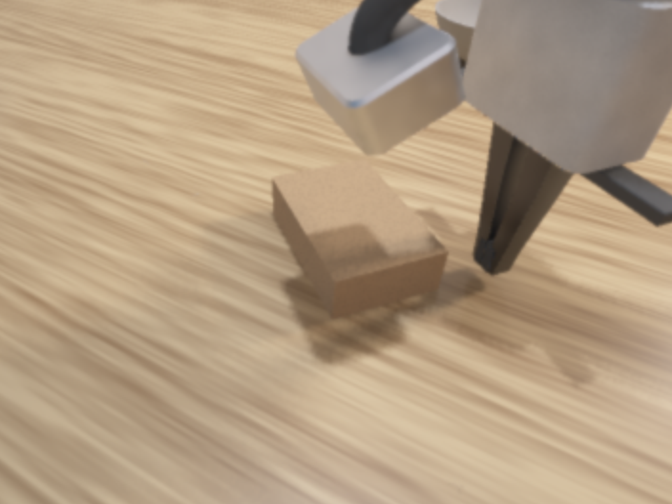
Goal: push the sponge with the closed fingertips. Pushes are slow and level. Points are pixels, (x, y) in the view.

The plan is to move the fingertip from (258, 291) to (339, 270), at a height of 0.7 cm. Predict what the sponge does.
It slides, and turns counterclockwise by about 15° (seen from above).
